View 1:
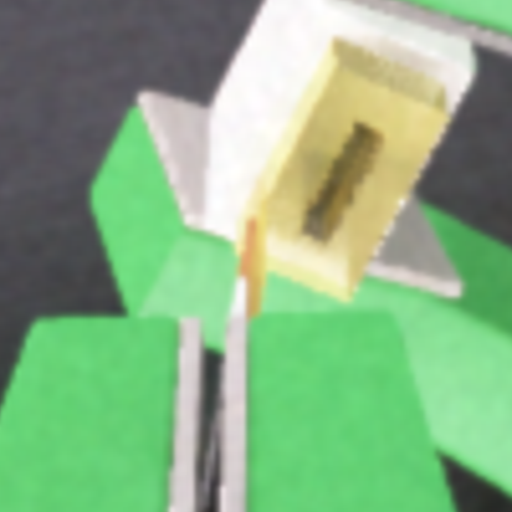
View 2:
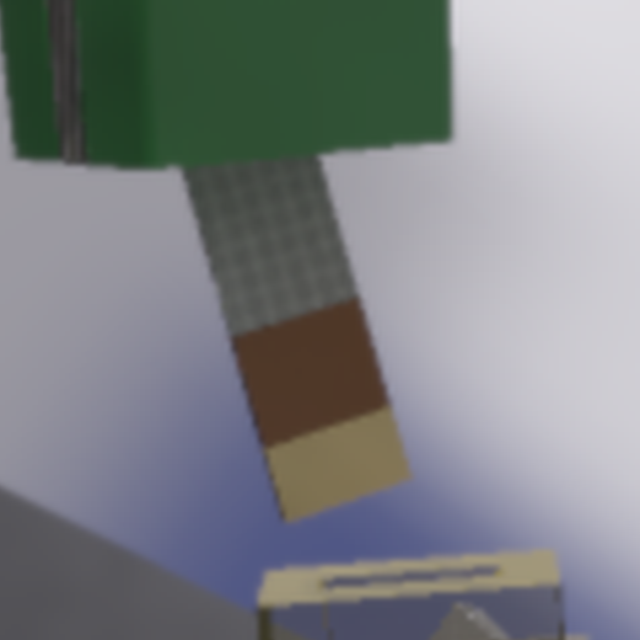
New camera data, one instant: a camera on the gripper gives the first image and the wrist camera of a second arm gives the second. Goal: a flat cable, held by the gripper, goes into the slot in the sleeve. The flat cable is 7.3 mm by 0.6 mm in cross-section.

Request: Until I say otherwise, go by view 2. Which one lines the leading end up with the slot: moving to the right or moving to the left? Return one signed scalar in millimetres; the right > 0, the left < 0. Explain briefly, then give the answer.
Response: Leading end at (348, 500), slot at (410, 576)
Gap along the axis ≈ 3.3 mm
Pushed straight in, it lands at (353, 563)
Its miss has a component of 55.8 px to the left
Scale that way ≈ 19.74 px/mm
Offset = 55.8 / 19.74 = 2.8 mm
Answer: 2.8

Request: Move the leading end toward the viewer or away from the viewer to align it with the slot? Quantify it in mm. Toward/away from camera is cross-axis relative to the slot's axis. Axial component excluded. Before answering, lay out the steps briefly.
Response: View 2: leading end at (348, 500), slot at (410, 576)
View 1: leading end at (261, 223), slot at (341, 186)
Let g be the gap along the axis, d the offset away from view 2's camera, and s the offset to the right in view 2
s ≈ -2.8 mm
In view 2 it looks 4.2 mm out along the axis: 0.98 g + 0.22 d = 4.2
In view 1 it looks -5.2 mm across the axis (right is positive): -0.9 d + 0.44 s = -5.2
Solving: g = 3.3 mm, d = 4.4 mm
Answer: 4.4 mm toward

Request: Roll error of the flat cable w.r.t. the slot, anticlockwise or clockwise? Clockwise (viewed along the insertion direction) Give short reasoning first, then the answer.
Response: Across its leading end, its midline runs from (284, 523) to (410, 478)
Matched to the slot, that would run from (279, 519) to (416, 482)
So it's rolled about 26° anticlockwise
Answer: anticlockwise

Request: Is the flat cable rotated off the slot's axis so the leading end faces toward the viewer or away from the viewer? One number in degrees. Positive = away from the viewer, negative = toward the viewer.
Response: -1
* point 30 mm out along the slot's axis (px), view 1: (355, 441)
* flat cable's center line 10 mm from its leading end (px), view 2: (295, 316)
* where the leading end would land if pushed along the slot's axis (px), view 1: (261, 199)

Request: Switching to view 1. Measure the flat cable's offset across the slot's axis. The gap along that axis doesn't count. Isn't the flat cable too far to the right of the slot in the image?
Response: No

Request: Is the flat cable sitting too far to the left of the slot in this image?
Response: Yes
